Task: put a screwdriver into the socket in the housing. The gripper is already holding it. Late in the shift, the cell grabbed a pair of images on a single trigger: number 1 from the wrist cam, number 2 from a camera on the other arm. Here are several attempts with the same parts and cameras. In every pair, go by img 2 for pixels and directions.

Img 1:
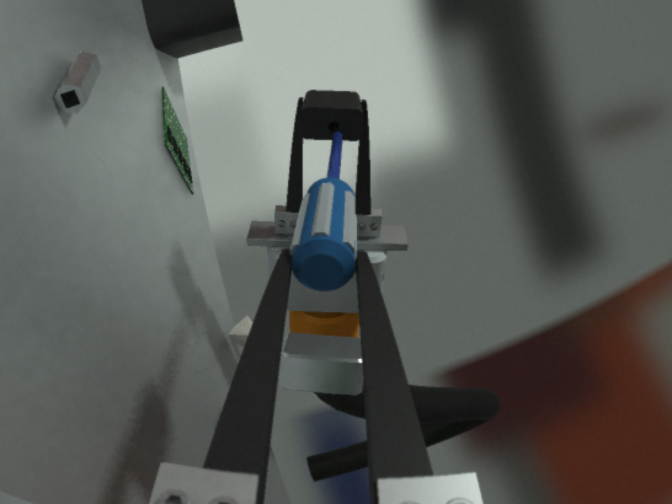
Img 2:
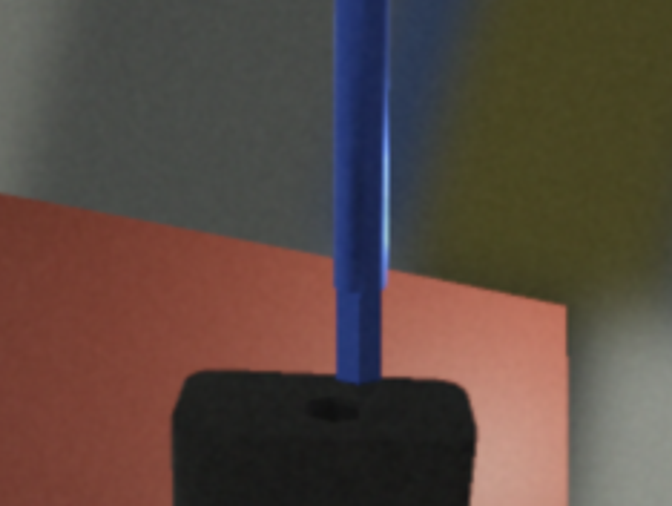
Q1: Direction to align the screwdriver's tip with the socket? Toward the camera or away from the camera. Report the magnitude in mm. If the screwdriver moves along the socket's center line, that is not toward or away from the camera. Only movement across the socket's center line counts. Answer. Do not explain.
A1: Away, 3.2 mm

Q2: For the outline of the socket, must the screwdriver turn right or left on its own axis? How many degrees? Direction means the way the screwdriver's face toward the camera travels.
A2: 0.0°

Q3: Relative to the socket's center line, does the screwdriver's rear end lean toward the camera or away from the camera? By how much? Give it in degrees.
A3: Away, 0.9°

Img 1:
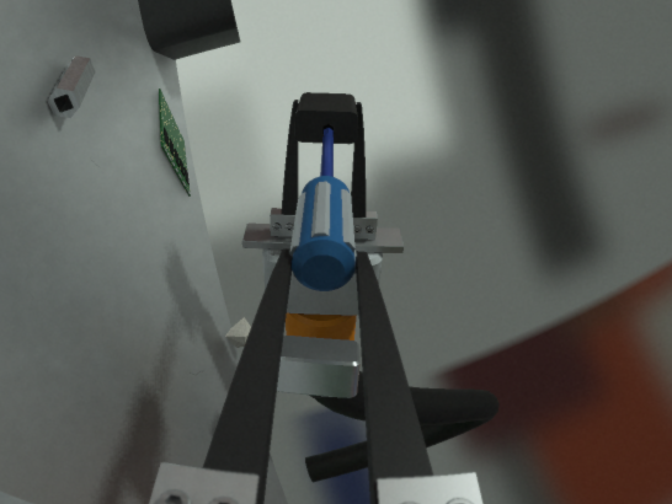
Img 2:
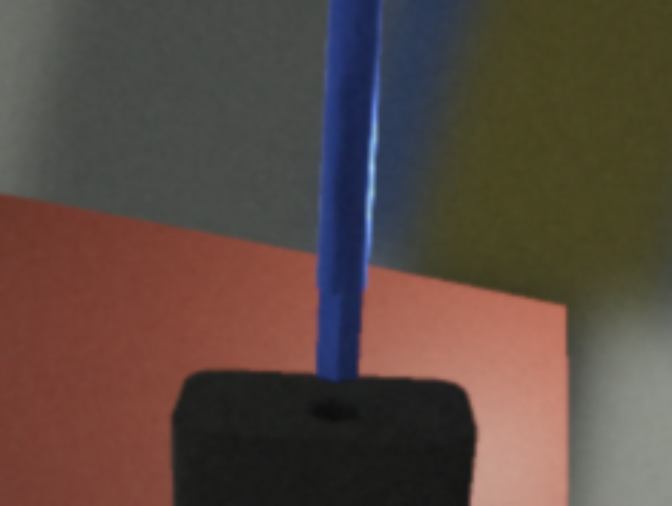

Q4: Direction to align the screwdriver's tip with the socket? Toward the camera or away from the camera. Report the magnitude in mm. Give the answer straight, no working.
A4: 0.0 mm

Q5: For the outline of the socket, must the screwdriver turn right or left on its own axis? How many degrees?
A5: 0.0°

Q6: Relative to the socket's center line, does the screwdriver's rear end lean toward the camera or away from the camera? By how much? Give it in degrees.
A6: 0.0°

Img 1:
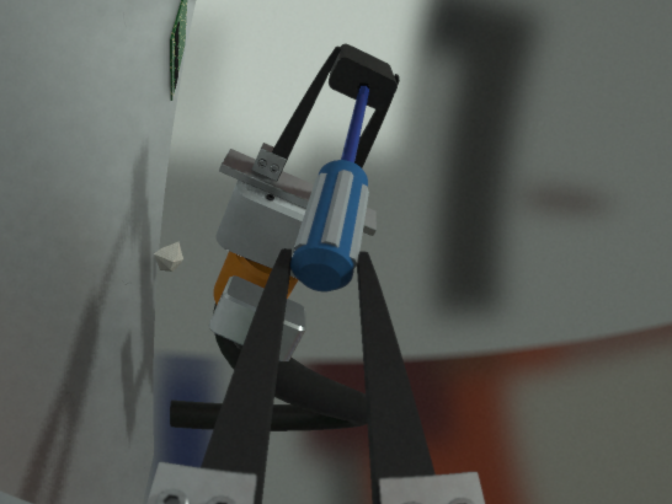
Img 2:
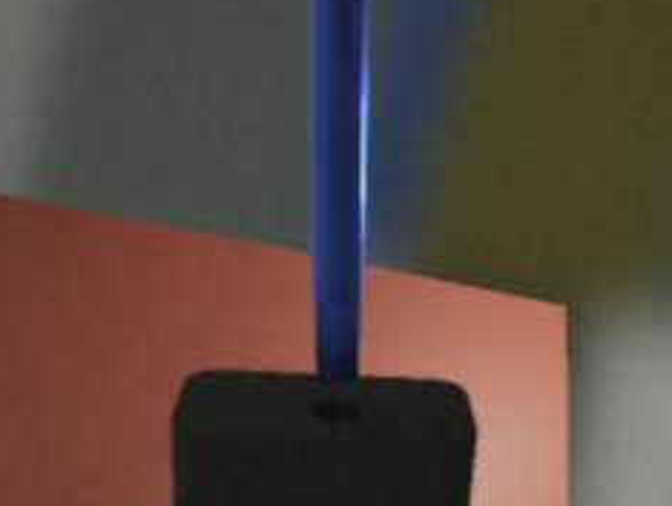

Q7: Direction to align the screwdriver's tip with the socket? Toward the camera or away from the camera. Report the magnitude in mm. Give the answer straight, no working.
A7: Toward, 0.2 mm

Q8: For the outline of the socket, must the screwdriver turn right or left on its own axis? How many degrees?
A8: Left, 3.2°

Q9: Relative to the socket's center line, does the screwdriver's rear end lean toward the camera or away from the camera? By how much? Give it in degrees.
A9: Toward, 11.6°
